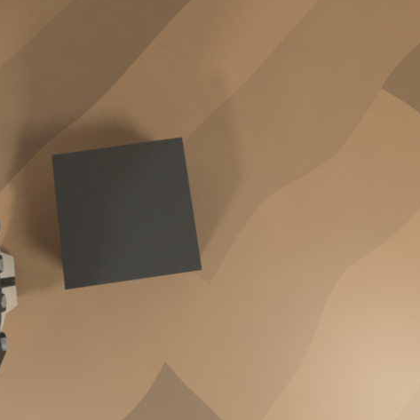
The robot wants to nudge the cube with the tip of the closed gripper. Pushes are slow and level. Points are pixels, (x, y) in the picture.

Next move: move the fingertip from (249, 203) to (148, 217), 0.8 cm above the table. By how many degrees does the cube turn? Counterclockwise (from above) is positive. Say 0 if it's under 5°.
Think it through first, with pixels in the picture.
In the picture, it goes mostly left.
The center of mass is at (130, 216).
The push's line passes through the center of mass.
Pushing left, through the center of mass, slides it with almost no turn.
Answer: 0
